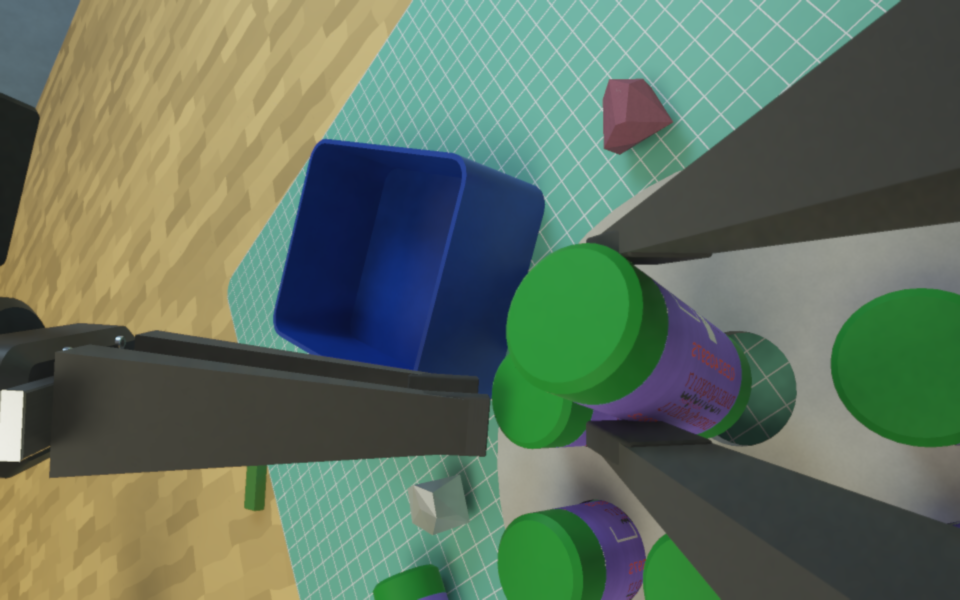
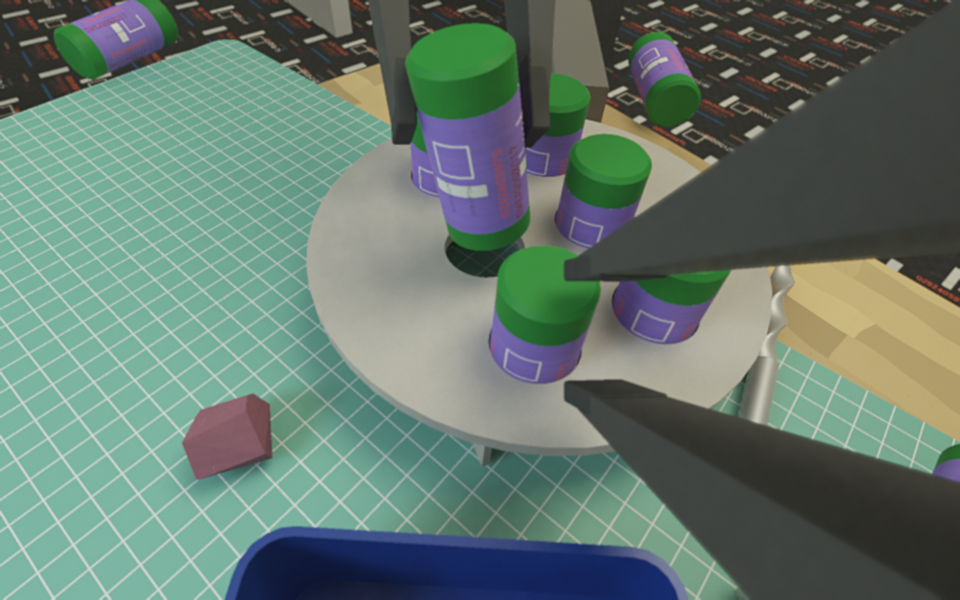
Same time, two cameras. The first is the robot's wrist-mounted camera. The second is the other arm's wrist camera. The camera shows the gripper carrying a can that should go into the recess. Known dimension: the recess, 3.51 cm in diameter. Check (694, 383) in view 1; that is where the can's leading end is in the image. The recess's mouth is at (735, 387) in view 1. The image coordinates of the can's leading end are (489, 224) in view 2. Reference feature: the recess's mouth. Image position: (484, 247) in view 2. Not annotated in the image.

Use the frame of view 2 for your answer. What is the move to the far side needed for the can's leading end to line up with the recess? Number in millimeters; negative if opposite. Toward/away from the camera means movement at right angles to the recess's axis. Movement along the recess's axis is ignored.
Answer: 4.7
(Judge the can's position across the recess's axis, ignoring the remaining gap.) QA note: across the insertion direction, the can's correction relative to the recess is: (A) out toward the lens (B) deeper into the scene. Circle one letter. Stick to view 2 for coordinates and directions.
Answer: B
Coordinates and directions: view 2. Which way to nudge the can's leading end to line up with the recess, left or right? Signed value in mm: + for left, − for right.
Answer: 1.0
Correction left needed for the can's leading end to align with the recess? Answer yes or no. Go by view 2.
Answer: yes
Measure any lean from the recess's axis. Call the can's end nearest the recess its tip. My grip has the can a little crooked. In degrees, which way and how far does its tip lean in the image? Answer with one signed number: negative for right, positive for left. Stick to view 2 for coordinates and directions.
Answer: -10.8°
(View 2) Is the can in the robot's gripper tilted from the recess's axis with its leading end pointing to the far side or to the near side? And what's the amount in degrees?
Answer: 0.3° to the near side
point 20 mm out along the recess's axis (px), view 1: (707, 386)
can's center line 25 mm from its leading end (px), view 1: (657, 364)
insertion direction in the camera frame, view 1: [0.69, 0.12, 0.71]
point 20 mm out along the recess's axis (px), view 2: (487, 212)
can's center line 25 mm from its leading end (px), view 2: (480, 173)
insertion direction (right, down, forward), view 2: [-0.04, 0.63, 0.77]
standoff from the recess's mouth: 17.7 mm
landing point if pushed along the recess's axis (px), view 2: (486, 255)
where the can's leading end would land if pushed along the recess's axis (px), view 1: (720, 385)
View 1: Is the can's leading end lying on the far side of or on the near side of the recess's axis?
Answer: far side
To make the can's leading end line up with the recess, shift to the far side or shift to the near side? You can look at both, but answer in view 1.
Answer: near side
